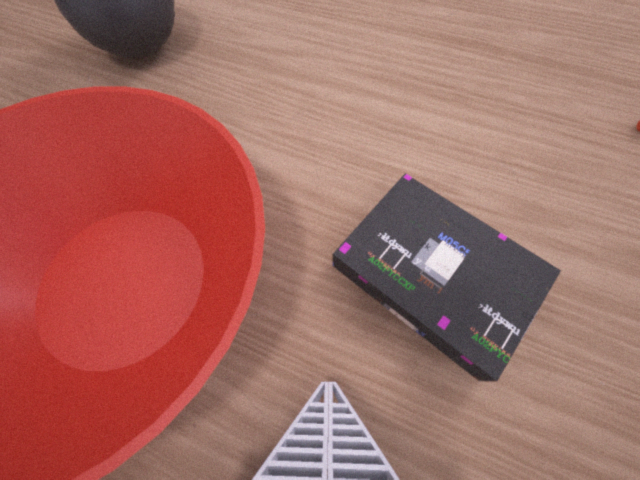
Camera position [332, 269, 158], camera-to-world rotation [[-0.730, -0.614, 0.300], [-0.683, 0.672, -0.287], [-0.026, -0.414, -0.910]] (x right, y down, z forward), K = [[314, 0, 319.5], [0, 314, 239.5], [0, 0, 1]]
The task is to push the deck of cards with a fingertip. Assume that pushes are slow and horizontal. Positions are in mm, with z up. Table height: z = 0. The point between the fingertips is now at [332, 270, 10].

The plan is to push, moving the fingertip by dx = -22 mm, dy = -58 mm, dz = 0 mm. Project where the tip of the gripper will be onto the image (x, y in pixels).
[449, 319]

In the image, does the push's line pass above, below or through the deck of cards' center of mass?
Below it

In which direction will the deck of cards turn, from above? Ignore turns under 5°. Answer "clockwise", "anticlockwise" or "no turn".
anticlockwise
